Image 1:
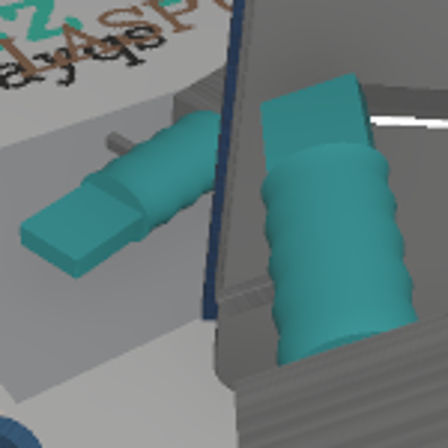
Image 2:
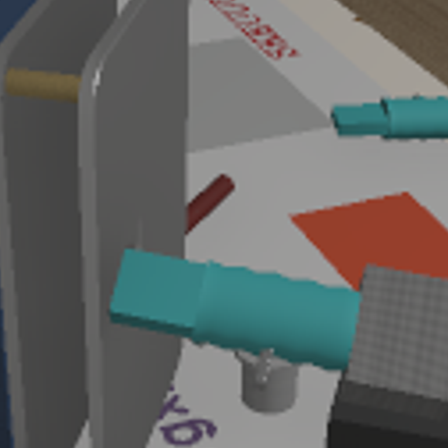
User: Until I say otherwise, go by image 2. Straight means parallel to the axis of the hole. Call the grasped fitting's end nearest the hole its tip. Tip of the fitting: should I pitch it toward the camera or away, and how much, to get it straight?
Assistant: Away, 7°
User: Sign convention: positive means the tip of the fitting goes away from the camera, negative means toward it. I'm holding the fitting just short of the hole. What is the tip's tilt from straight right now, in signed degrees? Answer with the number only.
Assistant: -7
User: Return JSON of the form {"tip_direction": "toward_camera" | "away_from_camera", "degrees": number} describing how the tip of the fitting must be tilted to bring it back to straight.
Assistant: {"tip_direction": "away_from_camera", "degrees": 7}
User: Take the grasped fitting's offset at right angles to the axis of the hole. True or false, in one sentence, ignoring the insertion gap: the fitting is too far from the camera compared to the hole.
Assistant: False, it is not too far from the camera.
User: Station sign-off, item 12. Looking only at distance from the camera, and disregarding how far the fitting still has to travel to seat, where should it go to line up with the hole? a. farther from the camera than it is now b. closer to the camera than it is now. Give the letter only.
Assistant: a
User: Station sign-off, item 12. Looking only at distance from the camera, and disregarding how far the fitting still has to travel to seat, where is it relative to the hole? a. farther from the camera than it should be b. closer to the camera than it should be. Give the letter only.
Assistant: b
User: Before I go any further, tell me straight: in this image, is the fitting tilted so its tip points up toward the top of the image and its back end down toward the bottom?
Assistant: Yes
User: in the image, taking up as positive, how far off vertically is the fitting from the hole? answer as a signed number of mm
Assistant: -7.3 mm
